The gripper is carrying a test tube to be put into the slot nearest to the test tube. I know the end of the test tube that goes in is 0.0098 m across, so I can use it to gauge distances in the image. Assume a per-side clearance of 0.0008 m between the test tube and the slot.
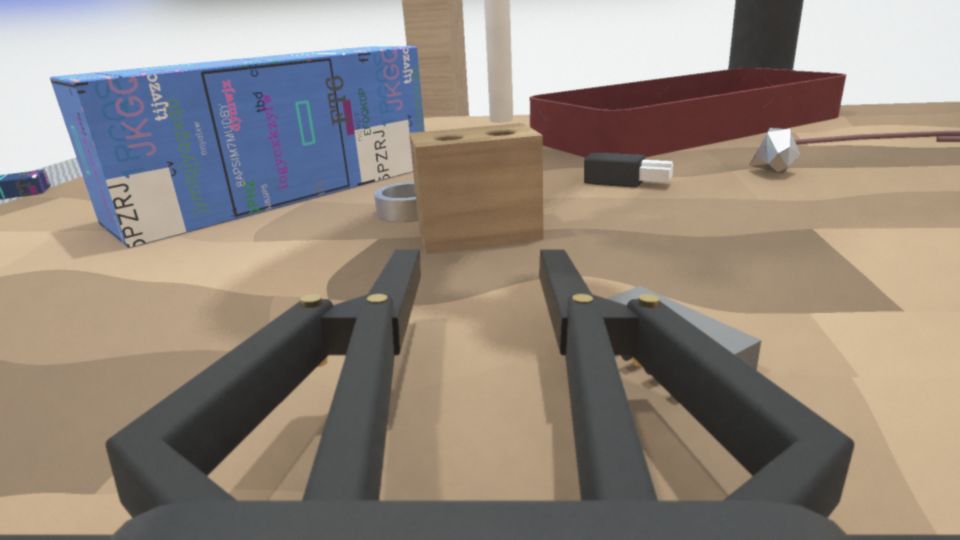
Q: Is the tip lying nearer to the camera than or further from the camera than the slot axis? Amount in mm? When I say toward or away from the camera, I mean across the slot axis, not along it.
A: Further, 0.5 mm
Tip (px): [501, 120]
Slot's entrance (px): [500, 132]
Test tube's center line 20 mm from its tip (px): [499, 68]
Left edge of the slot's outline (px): [486, 133]
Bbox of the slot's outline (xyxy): [486, 129, 514, 135]
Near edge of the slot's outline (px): [500, 135]
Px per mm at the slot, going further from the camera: 0.5
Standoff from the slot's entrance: 4.6 mm
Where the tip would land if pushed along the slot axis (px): [502, 132]
